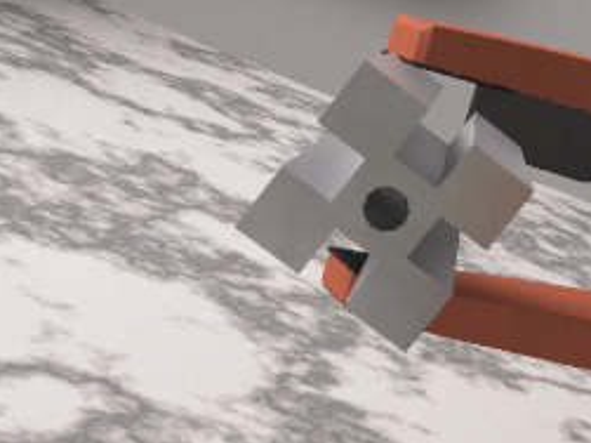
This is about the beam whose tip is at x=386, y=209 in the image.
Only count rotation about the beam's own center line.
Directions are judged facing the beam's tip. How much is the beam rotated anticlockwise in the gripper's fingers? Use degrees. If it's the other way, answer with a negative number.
-21.9
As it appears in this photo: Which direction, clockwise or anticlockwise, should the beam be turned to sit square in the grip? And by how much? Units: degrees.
21.9 degrees anticlockwise
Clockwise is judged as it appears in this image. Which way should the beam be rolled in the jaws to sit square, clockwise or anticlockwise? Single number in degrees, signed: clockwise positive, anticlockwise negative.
-21.9
